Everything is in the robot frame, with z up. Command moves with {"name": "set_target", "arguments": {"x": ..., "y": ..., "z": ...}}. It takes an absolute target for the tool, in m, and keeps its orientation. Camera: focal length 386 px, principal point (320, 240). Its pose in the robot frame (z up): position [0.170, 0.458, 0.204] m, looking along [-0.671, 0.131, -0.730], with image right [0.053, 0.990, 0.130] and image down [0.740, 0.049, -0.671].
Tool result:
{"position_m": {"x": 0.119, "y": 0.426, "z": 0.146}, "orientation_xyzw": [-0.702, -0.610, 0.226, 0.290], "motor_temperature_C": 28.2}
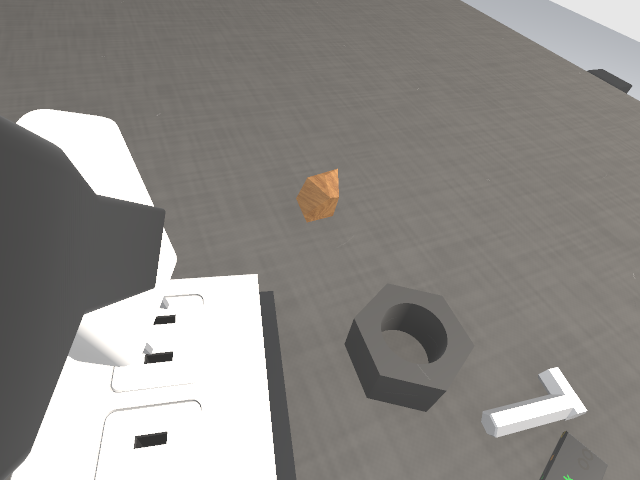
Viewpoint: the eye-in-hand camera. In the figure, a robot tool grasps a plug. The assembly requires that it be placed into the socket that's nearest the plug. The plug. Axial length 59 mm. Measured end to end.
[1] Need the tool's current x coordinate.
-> 0.119
